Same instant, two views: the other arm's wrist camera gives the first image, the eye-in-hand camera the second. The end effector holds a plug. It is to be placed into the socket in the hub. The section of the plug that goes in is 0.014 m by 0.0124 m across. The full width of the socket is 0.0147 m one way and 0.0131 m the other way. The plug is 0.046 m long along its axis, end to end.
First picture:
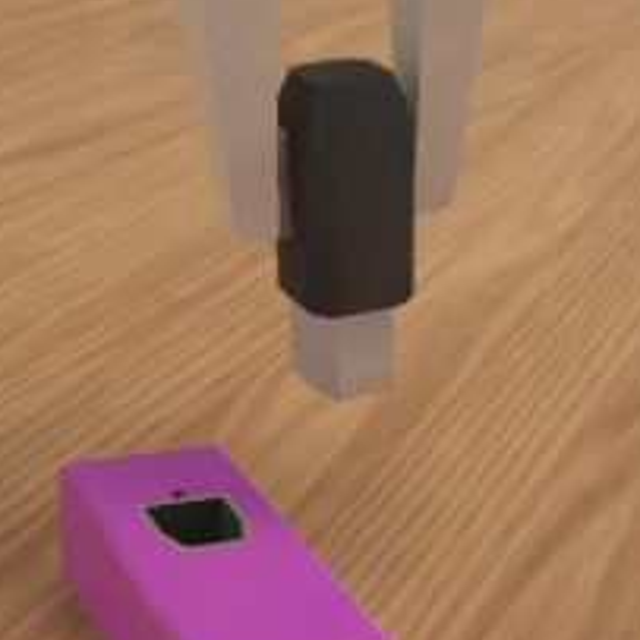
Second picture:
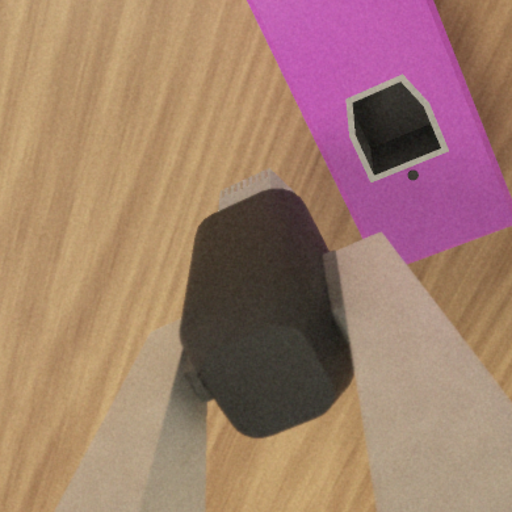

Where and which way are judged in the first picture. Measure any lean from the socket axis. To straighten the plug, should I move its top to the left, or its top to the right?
Top to the right
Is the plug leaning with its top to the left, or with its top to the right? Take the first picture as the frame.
Top to the left
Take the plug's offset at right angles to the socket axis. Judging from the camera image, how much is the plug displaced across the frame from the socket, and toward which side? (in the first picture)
22 mm toward the right
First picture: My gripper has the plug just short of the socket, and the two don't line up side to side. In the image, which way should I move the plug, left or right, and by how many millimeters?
Left, 22 mm
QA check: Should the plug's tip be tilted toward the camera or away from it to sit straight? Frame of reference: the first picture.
The tip should be tilted 2° toward the camera.
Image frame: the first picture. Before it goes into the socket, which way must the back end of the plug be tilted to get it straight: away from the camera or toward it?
The back end must be tilted 2° away from the camera.
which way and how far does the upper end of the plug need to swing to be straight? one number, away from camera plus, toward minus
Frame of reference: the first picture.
+2°
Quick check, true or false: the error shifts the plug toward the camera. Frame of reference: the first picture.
False
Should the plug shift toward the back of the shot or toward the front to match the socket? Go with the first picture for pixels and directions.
Toward the front
